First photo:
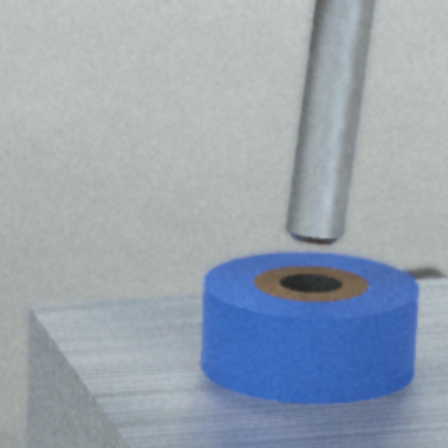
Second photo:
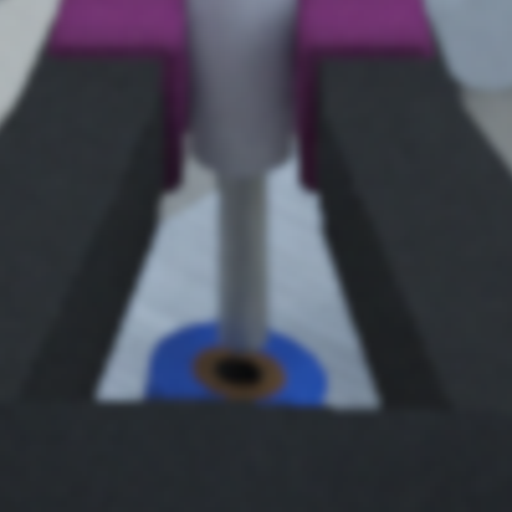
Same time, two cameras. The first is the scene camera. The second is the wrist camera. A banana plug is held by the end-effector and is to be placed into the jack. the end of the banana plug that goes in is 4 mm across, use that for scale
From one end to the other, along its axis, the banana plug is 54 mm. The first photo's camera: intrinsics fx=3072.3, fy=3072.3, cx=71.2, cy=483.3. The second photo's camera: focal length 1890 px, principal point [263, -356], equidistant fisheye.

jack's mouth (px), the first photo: [311, 283]
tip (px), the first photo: [313, 241]
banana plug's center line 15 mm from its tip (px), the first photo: [343, 16]
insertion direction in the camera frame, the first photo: [-0.01, 0.93, 0.37]
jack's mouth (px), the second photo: [238, 372]
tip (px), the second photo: [243, 343]
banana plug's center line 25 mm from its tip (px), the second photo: [242, 67]
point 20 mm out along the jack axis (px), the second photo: [278, 162]
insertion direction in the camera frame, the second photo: [-0.15, 0.96, 0.24]
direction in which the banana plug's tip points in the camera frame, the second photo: [0.00, 0.97, 0.25]
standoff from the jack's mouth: 3.0 mm
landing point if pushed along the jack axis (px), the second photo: [237, 372]
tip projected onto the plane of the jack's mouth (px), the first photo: [311, 283]
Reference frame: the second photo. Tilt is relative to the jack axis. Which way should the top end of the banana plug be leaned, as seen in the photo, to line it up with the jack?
Right
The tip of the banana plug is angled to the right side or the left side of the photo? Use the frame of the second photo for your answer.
It is angled to the right side.
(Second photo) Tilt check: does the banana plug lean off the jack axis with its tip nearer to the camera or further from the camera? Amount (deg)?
further, 1.4 degrees
